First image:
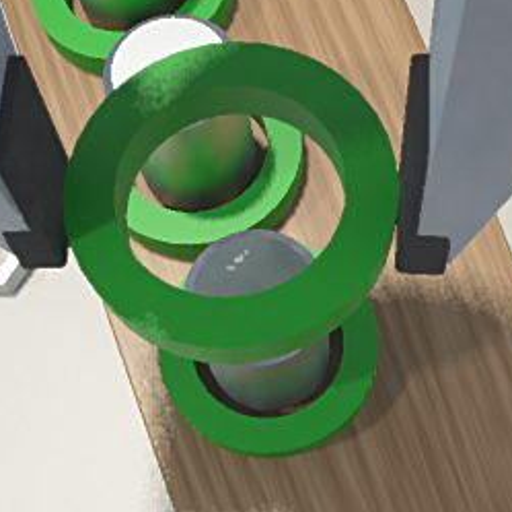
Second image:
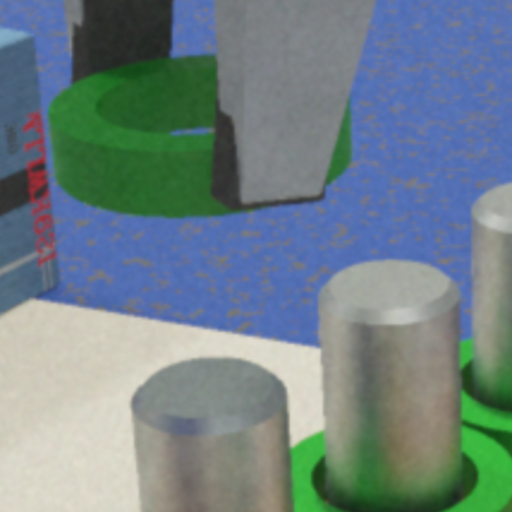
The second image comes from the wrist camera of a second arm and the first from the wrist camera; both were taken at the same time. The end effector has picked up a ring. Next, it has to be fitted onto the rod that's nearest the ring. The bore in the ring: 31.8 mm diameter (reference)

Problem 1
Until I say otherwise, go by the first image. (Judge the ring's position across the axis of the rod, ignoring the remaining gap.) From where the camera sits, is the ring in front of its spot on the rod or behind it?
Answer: behind

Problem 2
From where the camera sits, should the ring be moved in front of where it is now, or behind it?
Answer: in front

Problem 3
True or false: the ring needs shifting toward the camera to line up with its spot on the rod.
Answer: True
